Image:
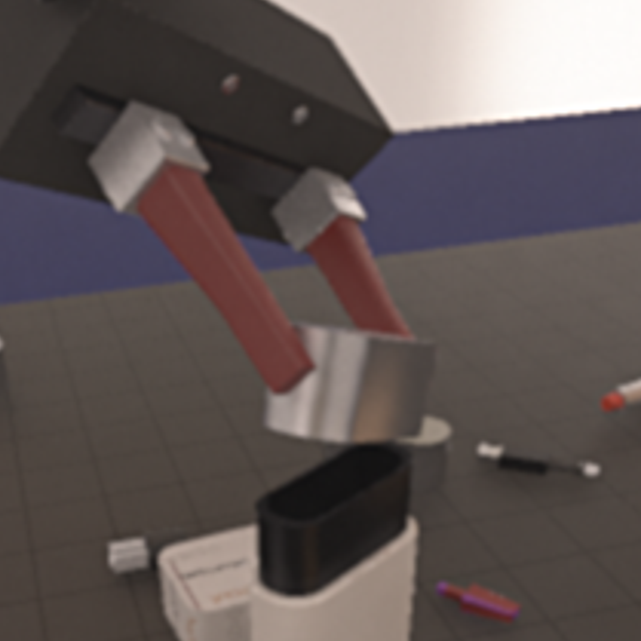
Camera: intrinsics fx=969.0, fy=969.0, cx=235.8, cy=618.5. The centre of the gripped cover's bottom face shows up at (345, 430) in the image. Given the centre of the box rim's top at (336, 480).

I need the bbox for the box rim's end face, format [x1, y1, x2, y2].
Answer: [255, 440, 412, 526]
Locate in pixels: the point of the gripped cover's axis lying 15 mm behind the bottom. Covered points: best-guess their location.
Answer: (355, 375)
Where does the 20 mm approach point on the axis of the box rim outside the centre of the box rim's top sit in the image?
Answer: (337, 414)
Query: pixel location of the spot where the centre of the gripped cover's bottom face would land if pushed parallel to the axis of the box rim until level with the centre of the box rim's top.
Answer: (344, 466)
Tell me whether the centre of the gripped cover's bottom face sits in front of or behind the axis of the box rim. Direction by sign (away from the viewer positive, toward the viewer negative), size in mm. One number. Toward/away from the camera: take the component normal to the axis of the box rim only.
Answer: 8.1
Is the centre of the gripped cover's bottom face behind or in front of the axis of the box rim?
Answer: Behind
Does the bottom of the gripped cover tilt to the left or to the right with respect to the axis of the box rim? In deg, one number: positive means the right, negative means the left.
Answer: -9
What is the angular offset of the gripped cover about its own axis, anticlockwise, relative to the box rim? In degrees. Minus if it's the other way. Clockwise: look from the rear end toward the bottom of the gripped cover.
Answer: 7
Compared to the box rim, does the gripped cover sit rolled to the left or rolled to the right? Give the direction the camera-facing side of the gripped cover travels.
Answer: Right
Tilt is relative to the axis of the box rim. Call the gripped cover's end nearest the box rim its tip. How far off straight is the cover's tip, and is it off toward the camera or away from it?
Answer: 20°, toward the camera
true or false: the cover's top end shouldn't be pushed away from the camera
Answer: true
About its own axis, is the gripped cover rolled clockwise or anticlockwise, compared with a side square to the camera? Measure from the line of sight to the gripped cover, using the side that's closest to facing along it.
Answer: Clockwise
